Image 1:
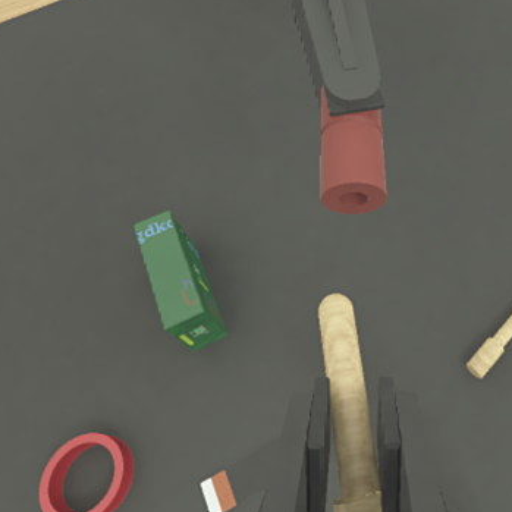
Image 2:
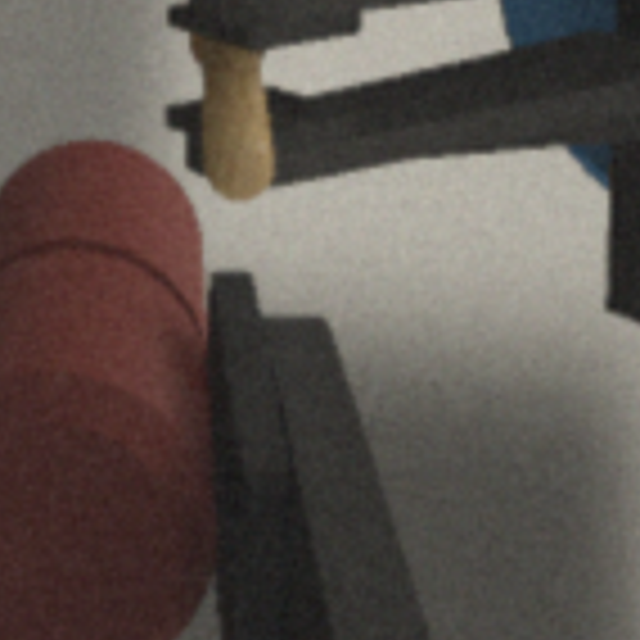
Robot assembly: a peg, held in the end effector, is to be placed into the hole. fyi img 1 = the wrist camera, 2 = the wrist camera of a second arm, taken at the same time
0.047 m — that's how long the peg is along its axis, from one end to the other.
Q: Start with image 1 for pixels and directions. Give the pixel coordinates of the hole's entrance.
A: (353, 199)
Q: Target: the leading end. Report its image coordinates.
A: (333, 295)
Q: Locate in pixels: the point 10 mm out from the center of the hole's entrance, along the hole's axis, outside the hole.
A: (355, 241)
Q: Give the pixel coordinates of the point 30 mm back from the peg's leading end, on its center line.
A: (361, 496)
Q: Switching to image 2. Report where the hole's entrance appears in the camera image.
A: (92, 249)
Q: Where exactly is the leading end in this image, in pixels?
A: (240, 182)
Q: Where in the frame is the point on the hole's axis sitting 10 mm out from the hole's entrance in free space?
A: (100, 191)
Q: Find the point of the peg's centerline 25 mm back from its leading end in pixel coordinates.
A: (230, 60)
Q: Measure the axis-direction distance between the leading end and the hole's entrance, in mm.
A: 24.7 mm
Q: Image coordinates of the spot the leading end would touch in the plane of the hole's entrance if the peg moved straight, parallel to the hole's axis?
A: (257, 321)
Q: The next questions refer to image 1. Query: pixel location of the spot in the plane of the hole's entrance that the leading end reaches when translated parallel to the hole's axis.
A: (332, 173)
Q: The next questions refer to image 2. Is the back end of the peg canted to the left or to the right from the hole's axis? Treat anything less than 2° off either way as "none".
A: none
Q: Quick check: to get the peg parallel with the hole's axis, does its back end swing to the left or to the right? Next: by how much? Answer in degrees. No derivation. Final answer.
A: 0°
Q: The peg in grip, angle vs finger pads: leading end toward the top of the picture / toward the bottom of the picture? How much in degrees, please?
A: down, 9°
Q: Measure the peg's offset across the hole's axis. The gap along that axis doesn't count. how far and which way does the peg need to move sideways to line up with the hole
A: 10.7 mm left
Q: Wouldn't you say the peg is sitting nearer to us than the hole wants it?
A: No
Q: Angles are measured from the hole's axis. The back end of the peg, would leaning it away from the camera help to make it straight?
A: Yes
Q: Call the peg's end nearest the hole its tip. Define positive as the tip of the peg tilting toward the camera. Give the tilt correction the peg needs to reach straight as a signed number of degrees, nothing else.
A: 7
